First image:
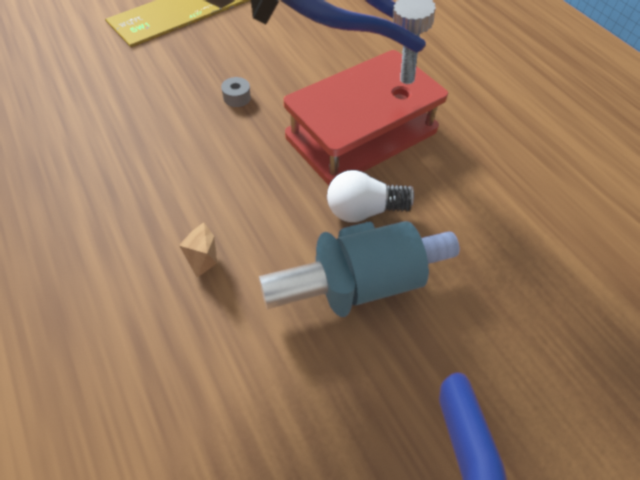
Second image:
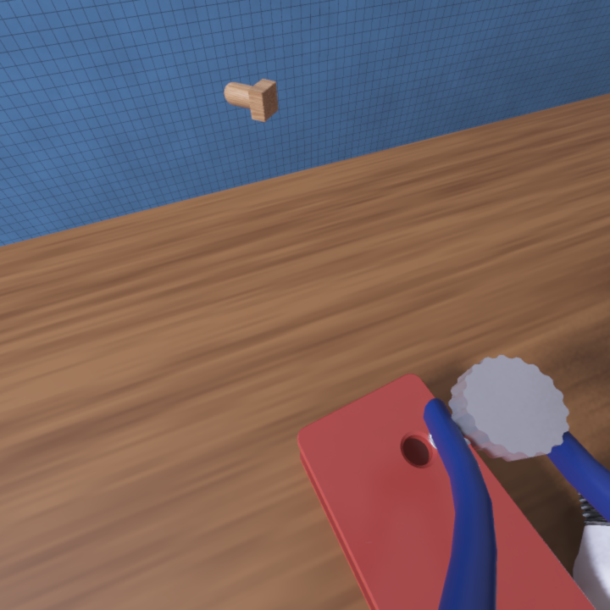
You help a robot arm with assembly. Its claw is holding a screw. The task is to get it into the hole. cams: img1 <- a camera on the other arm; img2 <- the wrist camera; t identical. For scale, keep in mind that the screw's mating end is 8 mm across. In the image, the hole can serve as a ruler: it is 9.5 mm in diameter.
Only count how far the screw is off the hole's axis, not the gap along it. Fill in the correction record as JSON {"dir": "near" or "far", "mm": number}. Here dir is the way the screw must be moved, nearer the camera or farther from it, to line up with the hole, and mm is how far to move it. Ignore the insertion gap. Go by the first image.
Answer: {"dir": "far", "mm": 4}

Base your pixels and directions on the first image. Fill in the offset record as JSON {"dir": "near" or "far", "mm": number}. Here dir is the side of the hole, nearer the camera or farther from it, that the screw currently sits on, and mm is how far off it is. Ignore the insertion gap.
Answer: {"dir": "near", "mm": 4}

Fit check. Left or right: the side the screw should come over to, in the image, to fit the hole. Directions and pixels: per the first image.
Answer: Left

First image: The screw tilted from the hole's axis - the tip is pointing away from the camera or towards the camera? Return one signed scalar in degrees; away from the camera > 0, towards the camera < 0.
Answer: 3

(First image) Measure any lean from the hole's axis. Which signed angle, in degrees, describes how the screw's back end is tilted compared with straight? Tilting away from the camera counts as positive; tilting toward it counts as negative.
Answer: -3°

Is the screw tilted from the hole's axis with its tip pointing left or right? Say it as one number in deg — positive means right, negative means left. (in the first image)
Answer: 5

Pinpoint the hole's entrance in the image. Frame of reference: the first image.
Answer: (401, 92)

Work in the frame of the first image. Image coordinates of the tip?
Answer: (407, 79)

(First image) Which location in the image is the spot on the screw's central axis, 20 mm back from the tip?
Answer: (410, 47)

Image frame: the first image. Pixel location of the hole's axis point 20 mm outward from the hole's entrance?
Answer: (407, 61)

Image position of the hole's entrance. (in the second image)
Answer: (418, 449)

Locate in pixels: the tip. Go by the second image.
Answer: (441, 438)

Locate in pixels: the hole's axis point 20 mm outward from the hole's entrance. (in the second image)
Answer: (436, 431)

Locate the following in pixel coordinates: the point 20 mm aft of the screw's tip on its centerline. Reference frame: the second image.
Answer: (469, 424)

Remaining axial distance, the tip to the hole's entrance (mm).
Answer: 12 mm

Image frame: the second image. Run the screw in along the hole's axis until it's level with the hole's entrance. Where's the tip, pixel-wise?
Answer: (431, 447)

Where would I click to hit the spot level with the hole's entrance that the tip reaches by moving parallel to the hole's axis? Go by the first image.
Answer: (403, 97)
